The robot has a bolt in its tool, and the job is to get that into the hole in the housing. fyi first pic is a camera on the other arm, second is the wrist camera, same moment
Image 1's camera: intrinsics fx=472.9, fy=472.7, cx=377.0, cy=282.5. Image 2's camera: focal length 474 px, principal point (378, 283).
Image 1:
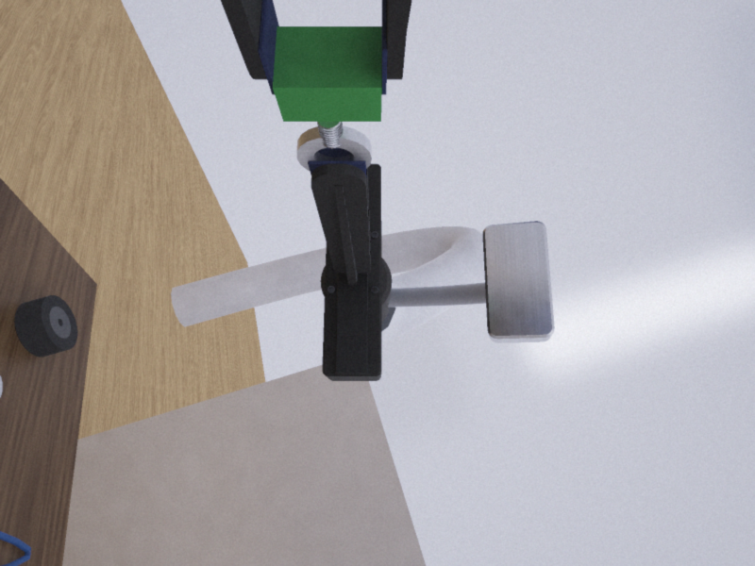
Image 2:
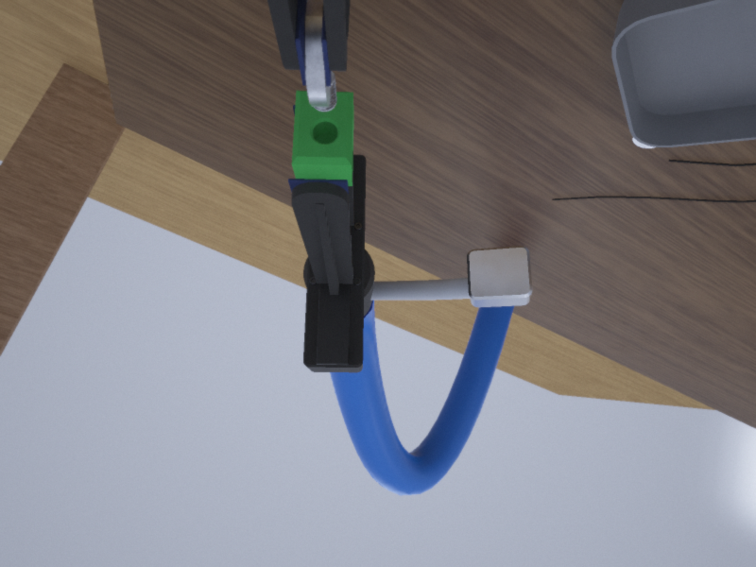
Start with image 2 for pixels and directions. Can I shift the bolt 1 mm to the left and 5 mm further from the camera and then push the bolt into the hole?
No. That move goes the wrong way. Move the bolt 1 mm to the left and 5 mm nearer to the camera. Then push it straight in.
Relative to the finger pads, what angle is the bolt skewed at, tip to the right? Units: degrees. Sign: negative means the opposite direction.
0
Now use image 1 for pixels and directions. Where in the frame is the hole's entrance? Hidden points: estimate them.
(342, 99)
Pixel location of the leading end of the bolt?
(328, 117)
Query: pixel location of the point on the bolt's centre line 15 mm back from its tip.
(333, 145)
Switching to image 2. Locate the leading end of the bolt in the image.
(324, 101)
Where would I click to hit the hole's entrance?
(325, 131)
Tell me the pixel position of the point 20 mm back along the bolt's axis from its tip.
(318, 54)
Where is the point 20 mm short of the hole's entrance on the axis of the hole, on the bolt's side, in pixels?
(320, 90)
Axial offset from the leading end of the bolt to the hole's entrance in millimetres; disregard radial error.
8 mm
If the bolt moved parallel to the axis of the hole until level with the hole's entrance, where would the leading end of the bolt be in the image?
(326, 118)
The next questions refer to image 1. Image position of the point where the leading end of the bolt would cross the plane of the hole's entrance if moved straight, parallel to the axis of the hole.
(326, 99)
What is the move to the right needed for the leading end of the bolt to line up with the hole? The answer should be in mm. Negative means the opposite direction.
5
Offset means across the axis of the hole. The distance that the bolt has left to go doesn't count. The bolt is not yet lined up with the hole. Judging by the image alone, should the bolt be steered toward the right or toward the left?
Toward the right
